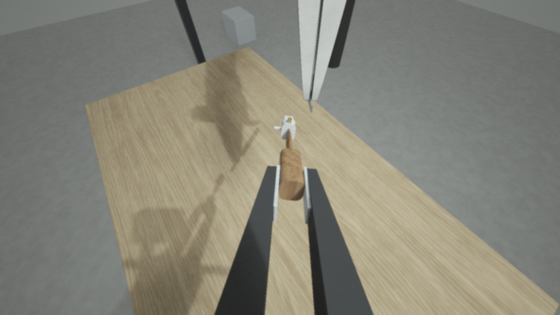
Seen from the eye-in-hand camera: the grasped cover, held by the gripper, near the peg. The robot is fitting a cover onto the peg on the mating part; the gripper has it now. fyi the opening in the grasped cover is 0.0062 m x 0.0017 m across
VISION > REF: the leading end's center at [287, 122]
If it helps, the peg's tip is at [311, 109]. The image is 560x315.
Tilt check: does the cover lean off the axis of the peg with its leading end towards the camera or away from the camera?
towards

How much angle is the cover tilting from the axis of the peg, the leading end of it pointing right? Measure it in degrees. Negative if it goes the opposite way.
-3

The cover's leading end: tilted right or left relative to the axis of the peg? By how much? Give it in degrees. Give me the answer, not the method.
left, 3°

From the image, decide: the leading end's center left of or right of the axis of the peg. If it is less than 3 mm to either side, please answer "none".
left

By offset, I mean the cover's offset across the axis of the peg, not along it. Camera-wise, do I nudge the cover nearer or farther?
nearer

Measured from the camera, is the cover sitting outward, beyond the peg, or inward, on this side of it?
Outward

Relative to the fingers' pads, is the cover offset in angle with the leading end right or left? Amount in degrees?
left, 2°

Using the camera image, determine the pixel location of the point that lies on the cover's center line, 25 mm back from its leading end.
[288, 136]

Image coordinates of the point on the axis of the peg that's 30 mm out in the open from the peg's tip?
[314, 120]

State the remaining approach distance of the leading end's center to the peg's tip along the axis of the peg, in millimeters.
Unclear when looking along the axis: about 0 to 6 mm. A look from the side would settle it.

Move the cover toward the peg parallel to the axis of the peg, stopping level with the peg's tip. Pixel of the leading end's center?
[287, 122]

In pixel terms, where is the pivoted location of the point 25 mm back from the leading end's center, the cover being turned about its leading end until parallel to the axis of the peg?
[286, 133]
